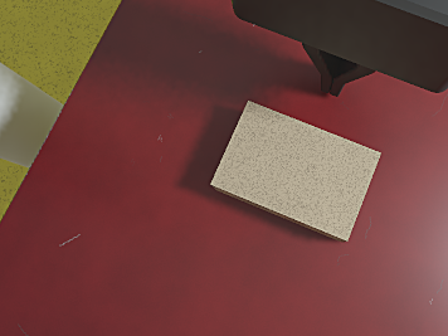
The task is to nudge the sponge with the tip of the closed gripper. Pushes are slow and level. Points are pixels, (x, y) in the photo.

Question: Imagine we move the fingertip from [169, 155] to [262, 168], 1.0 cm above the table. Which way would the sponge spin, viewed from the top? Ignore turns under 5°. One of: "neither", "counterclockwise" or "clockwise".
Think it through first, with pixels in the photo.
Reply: In the photo, it goes mostly right.
The center of mass is at [295, 172].
The push's line passes through the center of mass.
Pushing right, through the center of mass, slides it with almost no turn.
Answer: neither
